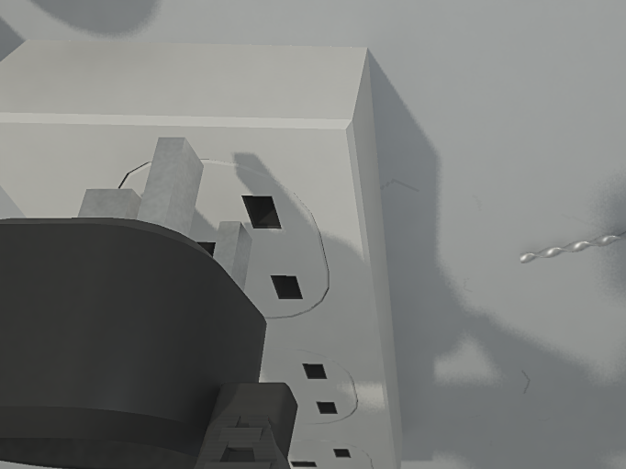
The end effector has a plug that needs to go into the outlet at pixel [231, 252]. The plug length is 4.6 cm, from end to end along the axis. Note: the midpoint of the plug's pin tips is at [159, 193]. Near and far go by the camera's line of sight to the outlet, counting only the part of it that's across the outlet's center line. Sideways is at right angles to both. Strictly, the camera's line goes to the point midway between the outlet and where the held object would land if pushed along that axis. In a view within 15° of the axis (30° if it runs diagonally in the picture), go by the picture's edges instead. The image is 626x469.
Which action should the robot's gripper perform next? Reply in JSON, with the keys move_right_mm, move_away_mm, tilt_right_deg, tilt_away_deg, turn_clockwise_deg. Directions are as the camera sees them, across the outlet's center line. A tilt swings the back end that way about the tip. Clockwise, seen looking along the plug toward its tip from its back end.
{"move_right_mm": 15.5, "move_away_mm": 13.3, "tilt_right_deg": -10, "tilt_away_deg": -13, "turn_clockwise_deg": 1}
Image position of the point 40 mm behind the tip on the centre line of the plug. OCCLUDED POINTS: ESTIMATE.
[102, 417]
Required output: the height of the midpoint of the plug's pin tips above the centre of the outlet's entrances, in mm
6.2 mm
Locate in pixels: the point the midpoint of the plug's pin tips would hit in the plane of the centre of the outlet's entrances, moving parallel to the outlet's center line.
[171, 173]
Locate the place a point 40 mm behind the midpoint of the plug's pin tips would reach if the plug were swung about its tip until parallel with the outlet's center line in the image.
[48, 388]
